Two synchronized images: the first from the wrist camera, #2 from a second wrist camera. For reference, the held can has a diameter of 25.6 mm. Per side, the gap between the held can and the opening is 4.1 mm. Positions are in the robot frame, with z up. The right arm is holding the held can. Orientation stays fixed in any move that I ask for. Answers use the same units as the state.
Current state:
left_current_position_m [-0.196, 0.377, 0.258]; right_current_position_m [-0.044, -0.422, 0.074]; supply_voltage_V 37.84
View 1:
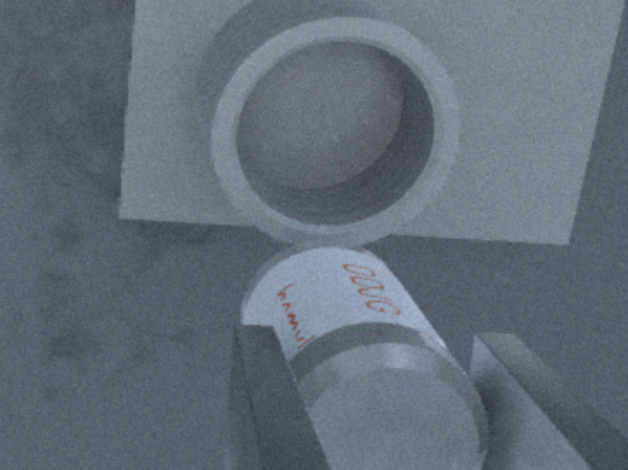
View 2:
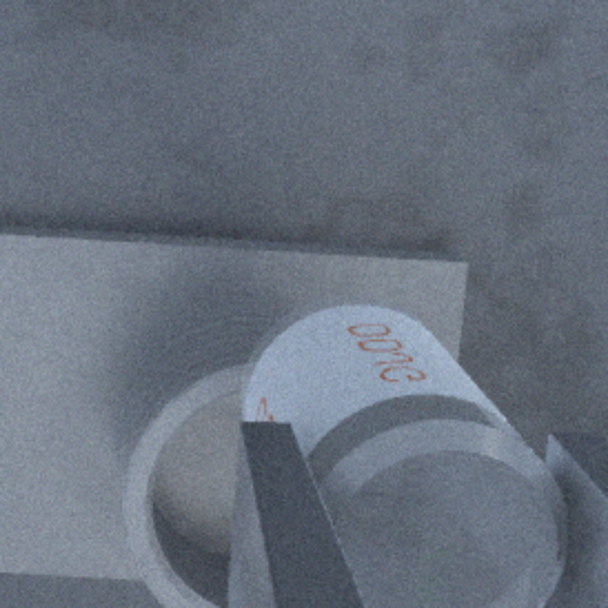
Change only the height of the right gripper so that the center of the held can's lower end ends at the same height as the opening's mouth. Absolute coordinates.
[-0.044, -0.422, 0.059]
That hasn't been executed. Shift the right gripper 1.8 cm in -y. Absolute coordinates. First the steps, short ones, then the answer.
Now at [-0.044, -0.422, 0.074]
Move by [0.000, -0.018, 0.000]
x: -0.044 + 0.000 = -0.044
y: -0.422 - 0.018 = -0.440
z: 0.074 + 0.000 = 0.074
=> [-0.044, -0.440, 0.074]
